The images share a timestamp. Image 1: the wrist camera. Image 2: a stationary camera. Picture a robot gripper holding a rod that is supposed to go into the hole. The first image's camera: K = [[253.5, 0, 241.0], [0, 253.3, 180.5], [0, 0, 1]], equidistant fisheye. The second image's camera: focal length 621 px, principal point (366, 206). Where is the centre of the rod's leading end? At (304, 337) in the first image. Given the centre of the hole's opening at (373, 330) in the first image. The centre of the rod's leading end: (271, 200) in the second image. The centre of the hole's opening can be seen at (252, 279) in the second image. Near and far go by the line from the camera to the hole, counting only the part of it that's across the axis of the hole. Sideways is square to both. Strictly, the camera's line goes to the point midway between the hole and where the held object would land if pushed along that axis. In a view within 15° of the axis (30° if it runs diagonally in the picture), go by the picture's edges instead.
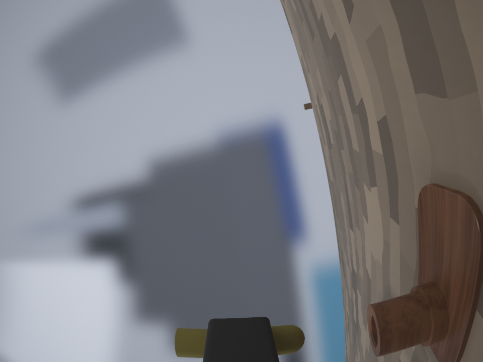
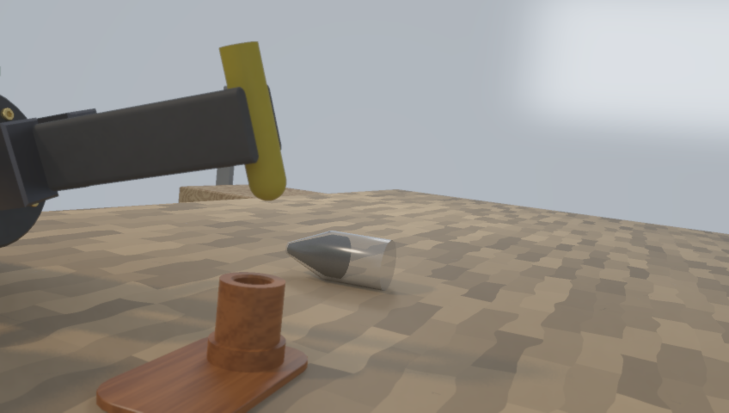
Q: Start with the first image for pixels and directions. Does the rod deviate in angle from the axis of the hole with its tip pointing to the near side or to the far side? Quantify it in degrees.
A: far side, 17 degrees
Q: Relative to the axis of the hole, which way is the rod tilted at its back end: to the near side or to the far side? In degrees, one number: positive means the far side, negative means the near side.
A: -17
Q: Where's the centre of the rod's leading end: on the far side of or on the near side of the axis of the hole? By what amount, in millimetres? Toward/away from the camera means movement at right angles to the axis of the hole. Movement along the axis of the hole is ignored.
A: far side, 3 mm
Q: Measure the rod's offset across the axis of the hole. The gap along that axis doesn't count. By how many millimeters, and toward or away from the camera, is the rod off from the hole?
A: 3 mm away from the camera.
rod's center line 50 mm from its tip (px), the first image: (179, 342)
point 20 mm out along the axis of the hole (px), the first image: (323, 341)
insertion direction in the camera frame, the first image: [0.96, -0.21, -0.21]
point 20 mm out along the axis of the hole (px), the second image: (258, 220)
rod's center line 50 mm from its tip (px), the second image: (238, 45)
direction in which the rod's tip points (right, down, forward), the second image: [0.17, 0.96, 0.21]
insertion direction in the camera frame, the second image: [-0.11, 0.99, 0.10]
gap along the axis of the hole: 27 mm
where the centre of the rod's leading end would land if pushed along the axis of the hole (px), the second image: (264, 281)
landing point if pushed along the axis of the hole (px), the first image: (370, 324)
